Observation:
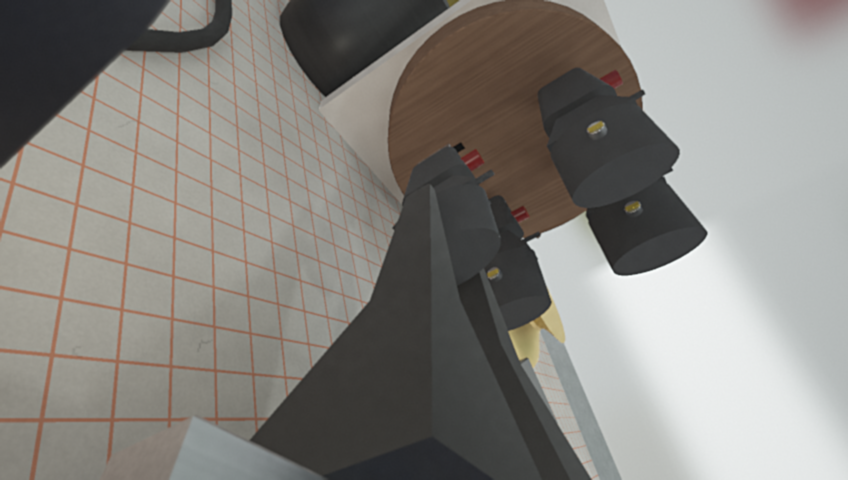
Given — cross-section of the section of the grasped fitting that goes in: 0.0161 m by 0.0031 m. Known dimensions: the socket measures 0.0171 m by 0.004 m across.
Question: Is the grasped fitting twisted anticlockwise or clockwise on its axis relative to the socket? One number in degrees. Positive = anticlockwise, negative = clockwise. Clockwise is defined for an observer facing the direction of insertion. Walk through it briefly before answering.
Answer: Across its leading end, its midline runs from (419, 166) to (450, 146)
Matched to the socket, that would run from (419, 166) to (450, 146)
So it's rolled about 0°
=> 0
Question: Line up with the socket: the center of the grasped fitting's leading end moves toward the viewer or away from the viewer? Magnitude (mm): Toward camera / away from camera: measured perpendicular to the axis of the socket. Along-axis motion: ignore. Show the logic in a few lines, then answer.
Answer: Leading end at (434, 156), socket at (447, 154)
Gap along the axis ≈ 14.5 mm
Pushed straight in, it lands at (432, 139)
Its miss has a component of 17.0 px toward the viewer
Scale that way ≈ 1.99 px/mm
Offset = 17.0 / 1.99 = 8.5 mm
=> 8.5 mm away
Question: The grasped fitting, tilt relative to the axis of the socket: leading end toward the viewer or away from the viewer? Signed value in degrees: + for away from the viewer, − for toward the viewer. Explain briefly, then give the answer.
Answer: If it were straight, the grasped fitting would be seen about 30° from end-on
It's seen about 21° from end-on
Its back end leans 30 - 21 = 9° toward the viewer, so its leading end points away from the viewer
=> 9
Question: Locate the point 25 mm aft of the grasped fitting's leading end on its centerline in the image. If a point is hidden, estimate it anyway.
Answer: (437, 181)
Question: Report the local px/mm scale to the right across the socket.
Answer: 2.2
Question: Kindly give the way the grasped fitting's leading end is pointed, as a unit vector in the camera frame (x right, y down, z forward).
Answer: [-0.02, -0.51, 0.86]
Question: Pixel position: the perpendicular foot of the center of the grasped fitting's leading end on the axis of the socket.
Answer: (449, 172)
